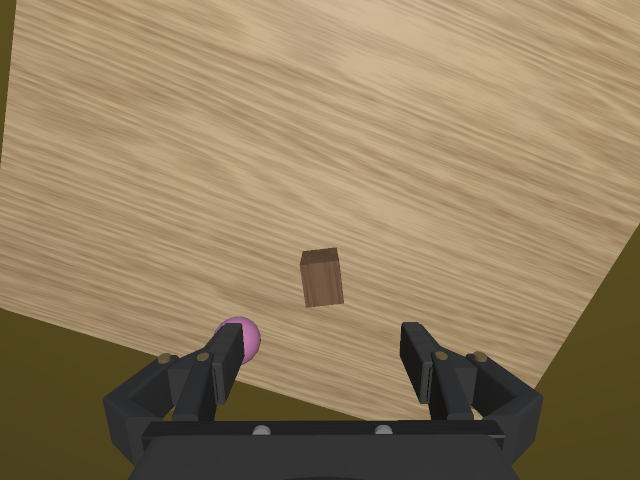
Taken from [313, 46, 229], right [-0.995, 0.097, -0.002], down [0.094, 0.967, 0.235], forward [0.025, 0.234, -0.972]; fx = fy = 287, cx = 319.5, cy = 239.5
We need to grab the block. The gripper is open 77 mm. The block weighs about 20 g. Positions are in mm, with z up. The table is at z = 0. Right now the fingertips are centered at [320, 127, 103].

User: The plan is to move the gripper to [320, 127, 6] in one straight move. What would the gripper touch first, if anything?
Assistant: Nothing
